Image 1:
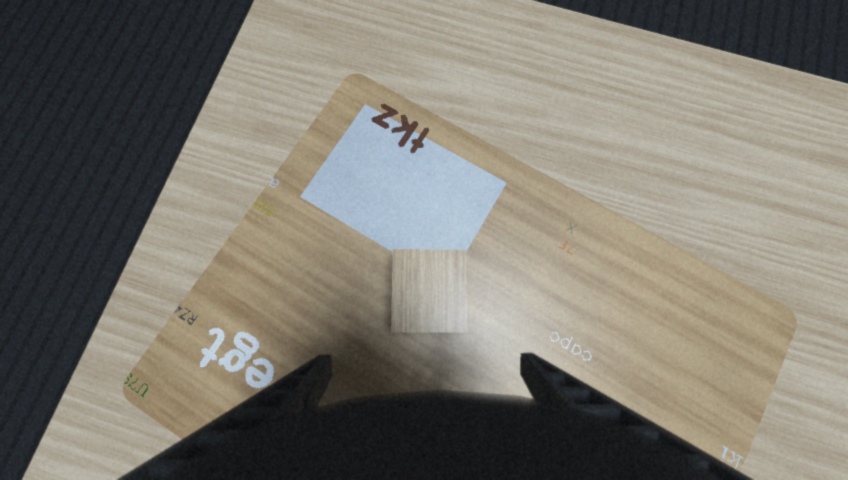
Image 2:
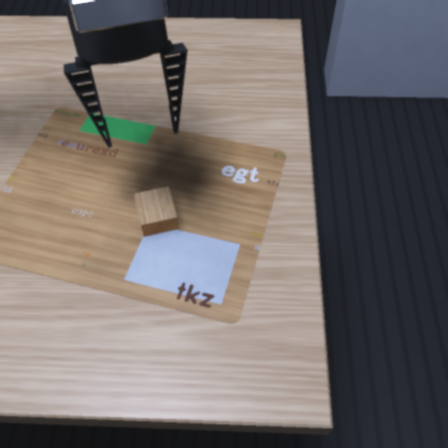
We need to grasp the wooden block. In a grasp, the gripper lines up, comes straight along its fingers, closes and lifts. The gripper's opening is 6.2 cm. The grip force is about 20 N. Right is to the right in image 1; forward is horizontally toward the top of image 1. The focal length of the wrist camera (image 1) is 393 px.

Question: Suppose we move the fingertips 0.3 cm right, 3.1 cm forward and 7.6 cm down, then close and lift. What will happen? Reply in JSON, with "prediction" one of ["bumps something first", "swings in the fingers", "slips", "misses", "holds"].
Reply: {"prediction": "holds"}

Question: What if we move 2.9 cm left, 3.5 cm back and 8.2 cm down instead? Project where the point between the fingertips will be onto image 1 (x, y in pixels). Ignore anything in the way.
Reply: [368, 419]

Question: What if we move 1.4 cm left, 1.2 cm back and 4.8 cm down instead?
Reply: [393, 383]

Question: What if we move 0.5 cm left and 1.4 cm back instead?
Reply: [411, 409]

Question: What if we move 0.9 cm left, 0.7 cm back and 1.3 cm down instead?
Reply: [400, 382]

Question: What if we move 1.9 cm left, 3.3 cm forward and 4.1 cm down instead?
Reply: [383, 278]

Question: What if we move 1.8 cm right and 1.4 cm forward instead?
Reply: [480, 321]

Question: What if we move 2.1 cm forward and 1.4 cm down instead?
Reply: [425, 303]

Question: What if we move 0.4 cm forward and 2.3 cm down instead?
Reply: [425, 348]
